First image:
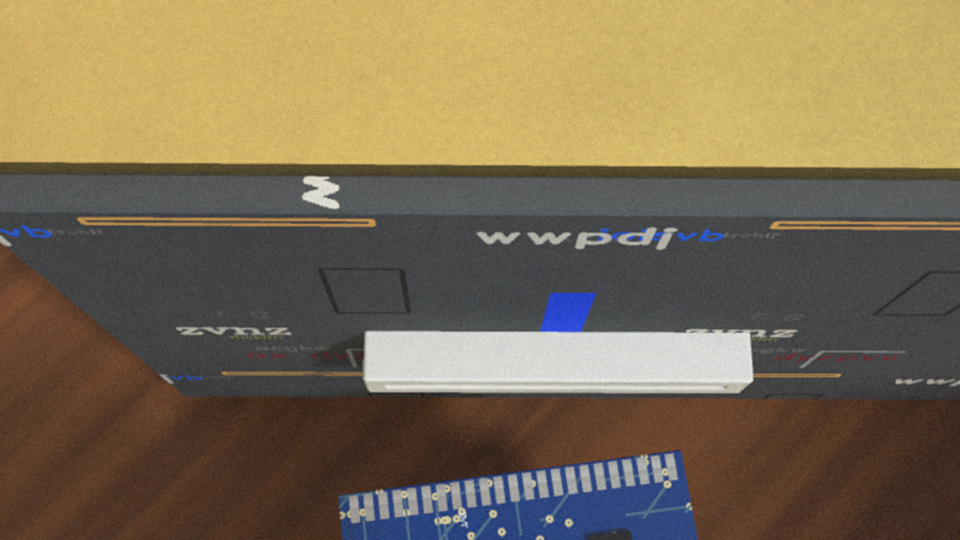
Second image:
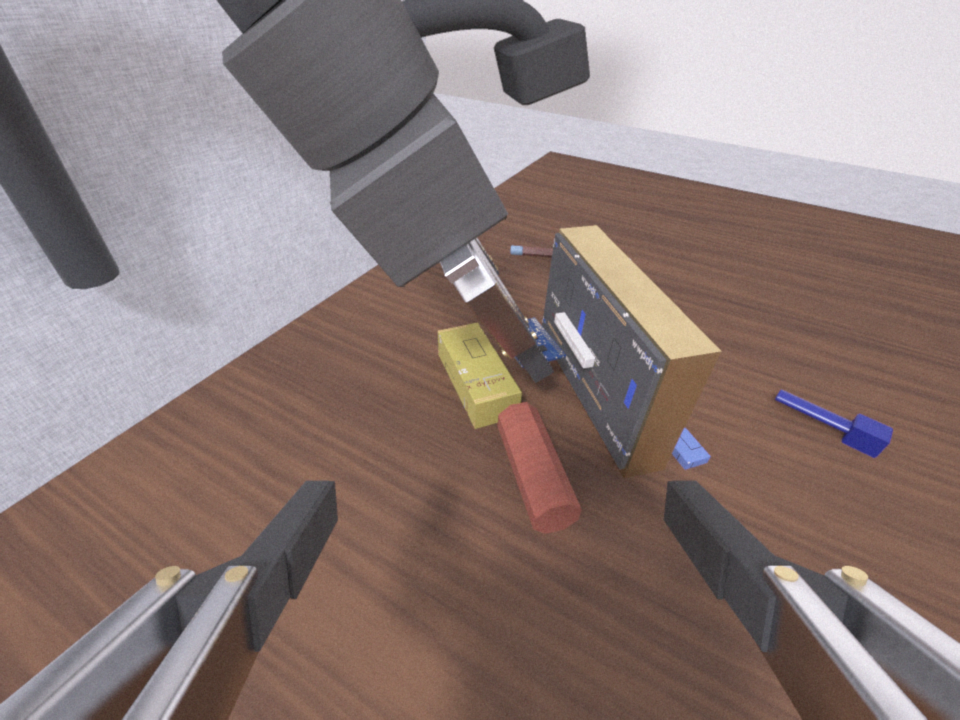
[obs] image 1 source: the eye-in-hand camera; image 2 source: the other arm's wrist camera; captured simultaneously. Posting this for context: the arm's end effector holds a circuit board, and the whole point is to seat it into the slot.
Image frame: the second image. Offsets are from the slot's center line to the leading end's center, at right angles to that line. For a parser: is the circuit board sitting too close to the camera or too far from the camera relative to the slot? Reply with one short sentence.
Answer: It is too far from the camera.

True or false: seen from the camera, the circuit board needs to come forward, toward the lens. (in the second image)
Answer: True

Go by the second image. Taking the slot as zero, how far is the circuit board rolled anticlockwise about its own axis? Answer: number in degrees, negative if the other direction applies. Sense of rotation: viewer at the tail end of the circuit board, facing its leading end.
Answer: 0.9

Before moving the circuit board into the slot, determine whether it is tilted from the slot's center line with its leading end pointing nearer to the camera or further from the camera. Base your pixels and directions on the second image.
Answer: further

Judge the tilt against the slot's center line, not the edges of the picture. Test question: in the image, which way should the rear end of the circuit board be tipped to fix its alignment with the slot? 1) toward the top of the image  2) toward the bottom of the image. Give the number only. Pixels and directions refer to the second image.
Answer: 1

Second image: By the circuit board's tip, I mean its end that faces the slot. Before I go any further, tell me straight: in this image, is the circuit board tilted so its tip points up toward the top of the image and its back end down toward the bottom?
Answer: Yes
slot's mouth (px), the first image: [556, 387]
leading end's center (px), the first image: [510, 472]
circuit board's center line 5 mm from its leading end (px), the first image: [515, 509]
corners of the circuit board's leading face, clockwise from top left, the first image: [341, 494], [677, 449], [675, 451], [343, 495]
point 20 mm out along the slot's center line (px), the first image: [559, 531]
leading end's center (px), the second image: [549, 336]
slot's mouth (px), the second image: [568, 339]
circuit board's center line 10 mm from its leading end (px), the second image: [537, 339]
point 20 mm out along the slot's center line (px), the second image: [542, 343]
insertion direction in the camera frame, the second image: [0.97, -0.14, 0.21]
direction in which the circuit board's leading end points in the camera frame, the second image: [0.93, -0.23, 0.30]
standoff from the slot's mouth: 12.1 mm
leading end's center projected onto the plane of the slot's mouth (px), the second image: [565, 334]
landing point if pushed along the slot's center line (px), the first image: [509, 387]
